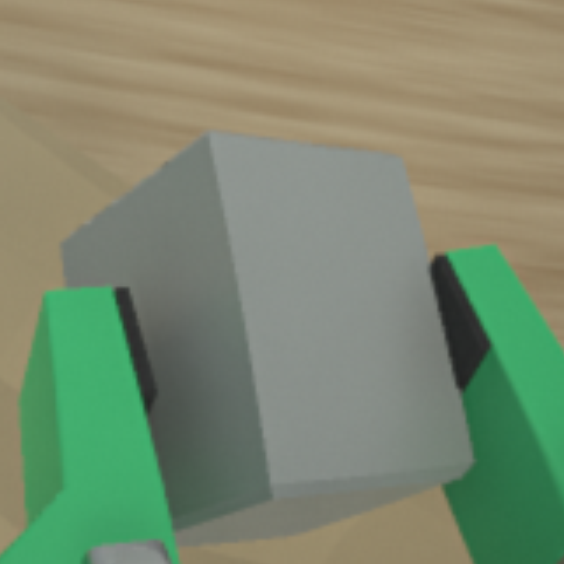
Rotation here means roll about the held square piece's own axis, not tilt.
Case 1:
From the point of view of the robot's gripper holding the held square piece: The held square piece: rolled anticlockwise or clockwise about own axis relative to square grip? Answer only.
clockwise
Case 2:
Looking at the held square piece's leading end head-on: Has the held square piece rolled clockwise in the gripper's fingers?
no
